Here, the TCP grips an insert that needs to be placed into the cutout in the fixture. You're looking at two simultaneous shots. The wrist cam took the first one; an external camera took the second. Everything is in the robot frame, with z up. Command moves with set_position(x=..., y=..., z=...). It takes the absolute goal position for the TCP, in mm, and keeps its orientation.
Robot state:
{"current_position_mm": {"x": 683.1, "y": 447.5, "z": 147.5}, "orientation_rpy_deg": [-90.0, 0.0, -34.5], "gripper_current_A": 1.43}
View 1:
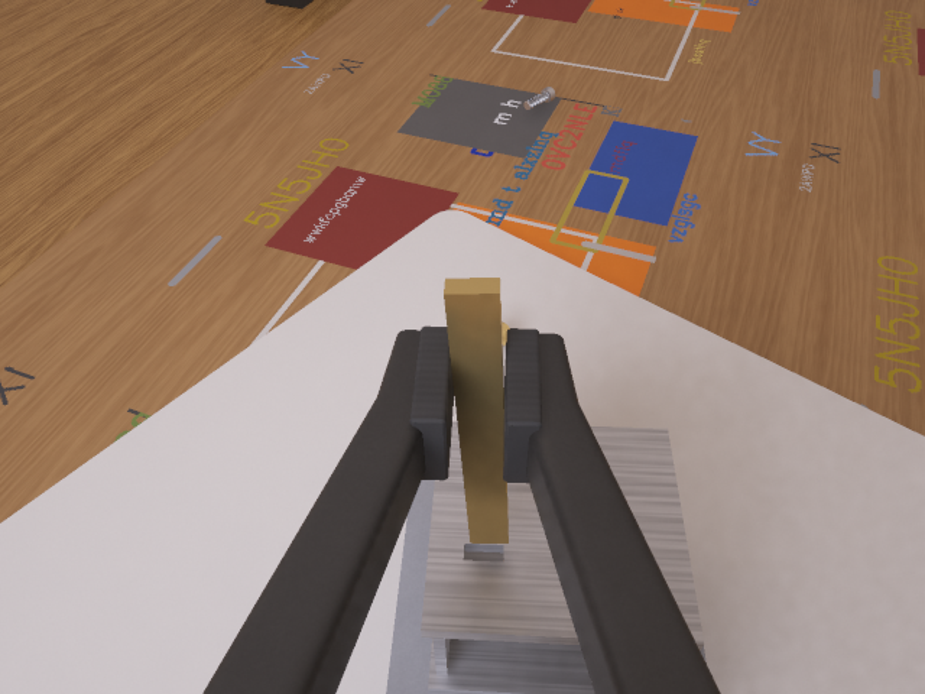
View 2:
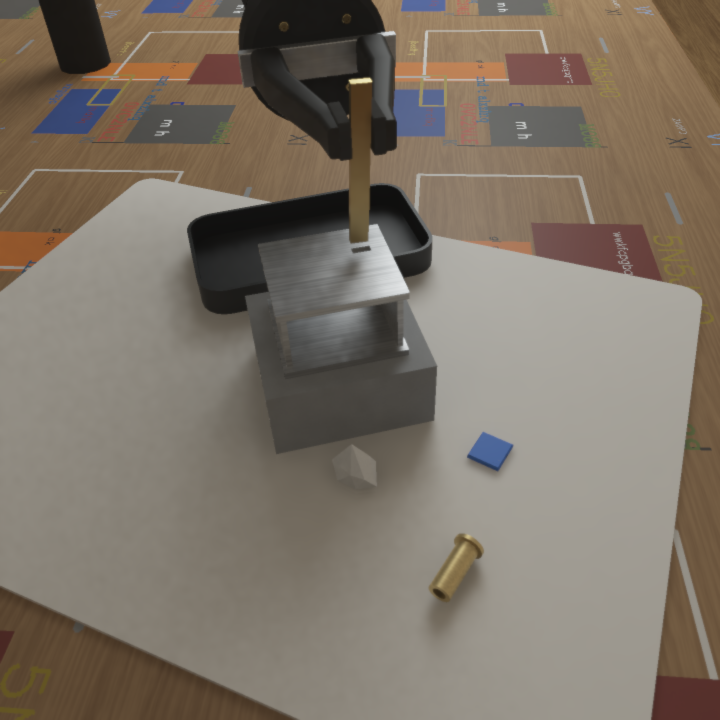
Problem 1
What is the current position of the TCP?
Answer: {"x": 683.1, "y": 447.5, "z": 147.5}

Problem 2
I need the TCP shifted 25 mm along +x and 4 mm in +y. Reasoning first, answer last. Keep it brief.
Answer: Now at {"x": 683.1, "y": 447.5, "z": 147.5}
Move by {"x": 25.0, "y": 4.0, "z": 0.0}
x: 683.1 + 25.0 = 708.1
y: 447.5 + 4.0 = 451.5
z: 147.5 + 0.0 = 147.5
Final answer: set_position(x=708.1, y=451.5, z=147.5)

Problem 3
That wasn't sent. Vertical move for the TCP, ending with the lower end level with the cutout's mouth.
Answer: set_position(x=683.1, y=447.5, z=141.0)
